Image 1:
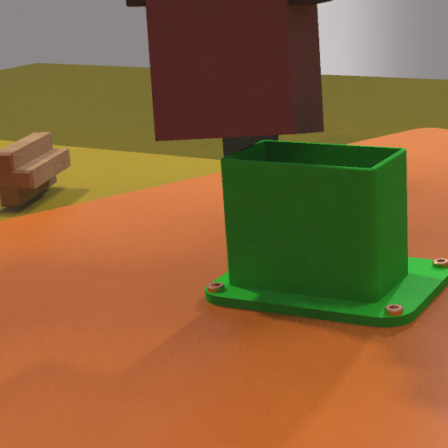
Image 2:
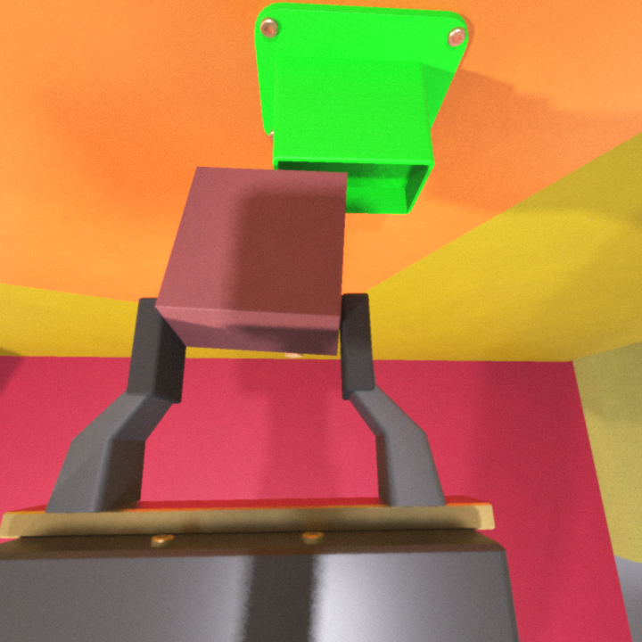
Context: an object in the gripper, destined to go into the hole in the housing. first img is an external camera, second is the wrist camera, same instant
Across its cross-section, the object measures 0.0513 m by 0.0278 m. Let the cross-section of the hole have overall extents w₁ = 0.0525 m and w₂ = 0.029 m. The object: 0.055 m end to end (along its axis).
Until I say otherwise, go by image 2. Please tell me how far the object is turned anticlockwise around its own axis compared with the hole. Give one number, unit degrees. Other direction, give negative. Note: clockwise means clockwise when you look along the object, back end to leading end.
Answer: +4.1

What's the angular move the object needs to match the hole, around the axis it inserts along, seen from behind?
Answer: 4.1 degrees clockwise

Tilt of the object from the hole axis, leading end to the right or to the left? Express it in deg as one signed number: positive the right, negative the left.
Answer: +4.9

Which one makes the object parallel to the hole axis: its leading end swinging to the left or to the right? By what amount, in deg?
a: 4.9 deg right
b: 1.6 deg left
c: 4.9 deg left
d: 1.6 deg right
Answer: c

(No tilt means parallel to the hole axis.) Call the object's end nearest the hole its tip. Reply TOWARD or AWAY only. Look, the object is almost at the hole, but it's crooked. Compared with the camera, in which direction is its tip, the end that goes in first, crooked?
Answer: AWAY

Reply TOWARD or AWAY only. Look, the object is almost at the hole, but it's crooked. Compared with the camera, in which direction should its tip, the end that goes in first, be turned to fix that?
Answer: TOWARD
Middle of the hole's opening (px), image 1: (313, 153)
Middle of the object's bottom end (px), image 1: (240, 136)
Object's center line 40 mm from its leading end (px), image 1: (233, 19)
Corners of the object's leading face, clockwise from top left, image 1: (155, 141), (193, 138), (324, 131), (293, 134)
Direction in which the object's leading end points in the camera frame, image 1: [0.06, 0.99, 0.11]
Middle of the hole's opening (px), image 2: (349, 189)
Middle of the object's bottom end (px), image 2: (276, 199)
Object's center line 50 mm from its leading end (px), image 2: (257, 318)
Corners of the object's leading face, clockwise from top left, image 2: (196, 165), (347, 172), (343, 228), (216, 222)
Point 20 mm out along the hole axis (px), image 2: (351, 236)
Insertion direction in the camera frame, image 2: [-0.02, -0.96, 0.29]
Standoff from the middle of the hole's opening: 4.6 mm
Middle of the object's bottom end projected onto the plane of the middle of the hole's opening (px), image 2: (276, 188)
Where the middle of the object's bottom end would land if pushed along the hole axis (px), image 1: (241, 149)

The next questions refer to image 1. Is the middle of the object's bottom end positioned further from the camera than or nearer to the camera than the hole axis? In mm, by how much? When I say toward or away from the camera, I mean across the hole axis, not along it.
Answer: Further, 12.0 mm

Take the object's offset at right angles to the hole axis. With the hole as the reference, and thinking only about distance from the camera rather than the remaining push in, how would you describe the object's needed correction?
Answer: Closer to the camera
